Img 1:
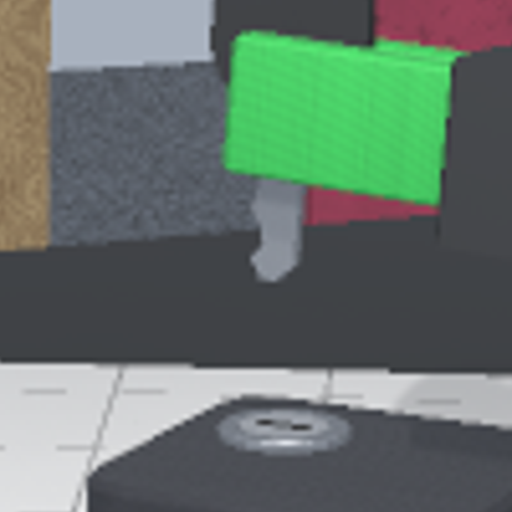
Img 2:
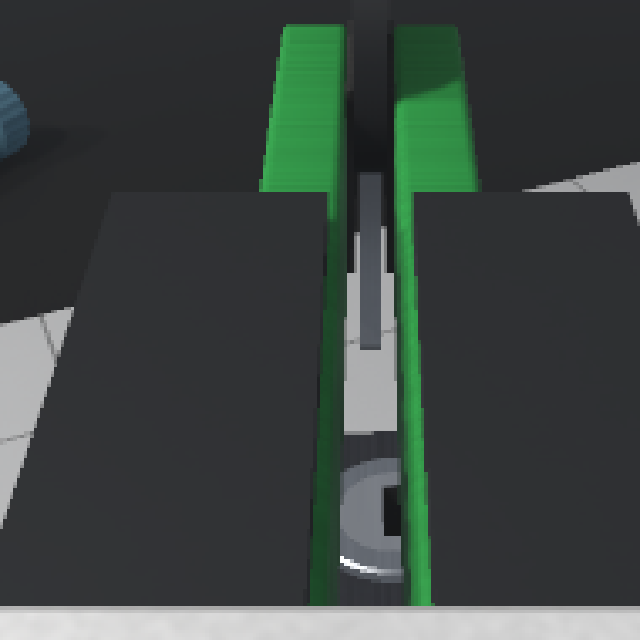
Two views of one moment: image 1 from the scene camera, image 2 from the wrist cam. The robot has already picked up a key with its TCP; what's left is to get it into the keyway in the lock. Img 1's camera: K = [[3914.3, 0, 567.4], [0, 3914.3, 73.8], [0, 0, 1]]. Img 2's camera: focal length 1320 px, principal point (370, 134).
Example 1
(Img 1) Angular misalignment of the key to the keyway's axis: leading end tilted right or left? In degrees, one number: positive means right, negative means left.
-4

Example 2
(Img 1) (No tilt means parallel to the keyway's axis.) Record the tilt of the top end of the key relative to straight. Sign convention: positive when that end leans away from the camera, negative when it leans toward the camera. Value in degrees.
2°

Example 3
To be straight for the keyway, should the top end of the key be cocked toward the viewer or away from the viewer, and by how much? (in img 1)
Toward the viewer, 2°

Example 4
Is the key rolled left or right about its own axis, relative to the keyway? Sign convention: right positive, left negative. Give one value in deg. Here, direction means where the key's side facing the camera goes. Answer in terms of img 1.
0

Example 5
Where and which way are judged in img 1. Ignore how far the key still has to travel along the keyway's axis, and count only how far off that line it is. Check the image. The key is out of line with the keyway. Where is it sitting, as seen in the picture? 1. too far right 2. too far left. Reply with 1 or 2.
2

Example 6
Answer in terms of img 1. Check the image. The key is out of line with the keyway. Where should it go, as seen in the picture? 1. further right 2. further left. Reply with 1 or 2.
1

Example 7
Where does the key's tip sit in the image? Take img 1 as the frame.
(270, 279)

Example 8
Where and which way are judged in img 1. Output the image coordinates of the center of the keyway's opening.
(284, 425)

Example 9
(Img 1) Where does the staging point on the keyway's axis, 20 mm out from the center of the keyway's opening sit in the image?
(286, 302)

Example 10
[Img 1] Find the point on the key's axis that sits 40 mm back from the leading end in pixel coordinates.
(293, 28)

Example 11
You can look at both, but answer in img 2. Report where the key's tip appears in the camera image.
(370, 343)

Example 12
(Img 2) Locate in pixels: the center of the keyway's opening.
(394, 510)

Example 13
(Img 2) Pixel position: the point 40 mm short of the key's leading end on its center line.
(370, 37)

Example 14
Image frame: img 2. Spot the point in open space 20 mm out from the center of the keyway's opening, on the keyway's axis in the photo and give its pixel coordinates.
(387, 380)

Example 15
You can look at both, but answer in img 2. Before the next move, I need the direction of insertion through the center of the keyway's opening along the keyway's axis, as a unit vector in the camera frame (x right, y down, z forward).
[0.06, 0.90, 0.44]

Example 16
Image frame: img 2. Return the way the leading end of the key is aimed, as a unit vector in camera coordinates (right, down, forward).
[0.00, 0.88, 0.48]

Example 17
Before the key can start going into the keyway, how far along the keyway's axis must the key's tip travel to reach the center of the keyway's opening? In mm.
24 mm

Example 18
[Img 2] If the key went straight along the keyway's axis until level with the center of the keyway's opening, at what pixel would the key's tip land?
(380, 499)

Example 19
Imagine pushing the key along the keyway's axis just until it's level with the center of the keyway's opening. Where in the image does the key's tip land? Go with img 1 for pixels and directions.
(267, 426)

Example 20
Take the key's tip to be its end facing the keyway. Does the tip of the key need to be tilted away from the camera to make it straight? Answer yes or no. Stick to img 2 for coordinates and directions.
no

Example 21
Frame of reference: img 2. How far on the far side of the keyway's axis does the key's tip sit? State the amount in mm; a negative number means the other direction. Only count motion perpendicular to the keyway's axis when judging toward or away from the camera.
2

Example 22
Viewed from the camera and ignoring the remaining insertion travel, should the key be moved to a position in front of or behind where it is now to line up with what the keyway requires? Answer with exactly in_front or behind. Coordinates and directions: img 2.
in_front
